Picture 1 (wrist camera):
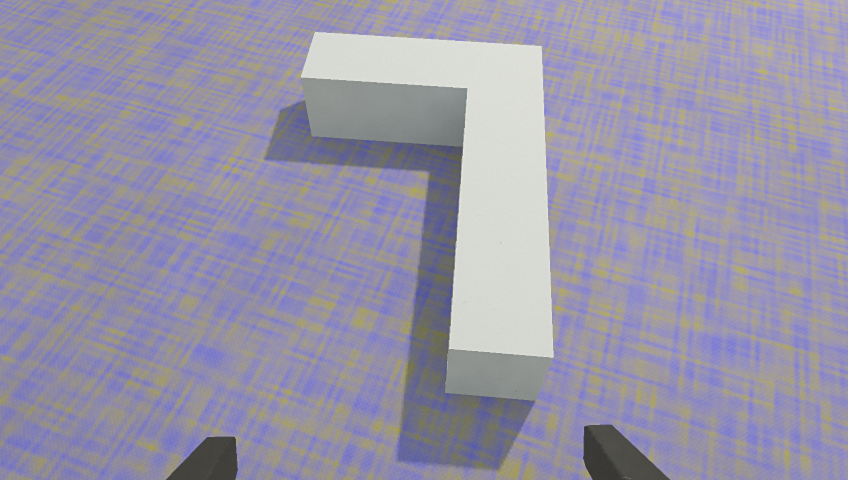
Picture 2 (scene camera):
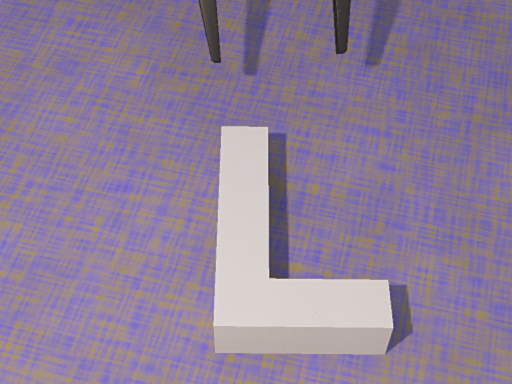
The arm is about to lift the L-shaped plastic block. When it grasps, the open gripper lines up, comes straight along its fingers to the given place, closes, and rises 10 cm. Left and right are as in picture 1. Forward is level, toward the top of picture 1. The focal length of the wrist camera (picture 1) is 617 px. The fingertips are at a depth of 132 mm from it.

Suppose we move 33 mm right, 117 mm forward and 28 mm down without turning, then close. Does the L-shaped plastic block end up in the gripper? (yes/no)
yes

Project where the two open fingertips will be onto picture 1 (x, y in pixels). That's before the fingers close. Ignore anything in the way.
(404, 148) and (607, 144)
